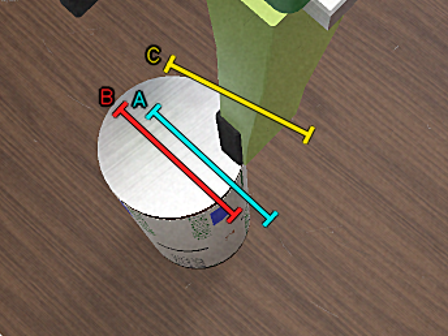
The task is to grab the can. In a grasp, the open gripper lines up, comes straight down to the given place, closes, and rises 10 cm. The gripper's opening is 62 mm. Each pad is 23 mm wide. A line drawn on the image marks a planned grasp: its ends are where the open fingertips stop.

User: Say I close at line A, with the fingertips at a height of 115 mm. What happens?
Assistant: A finger hits the can on the way in.
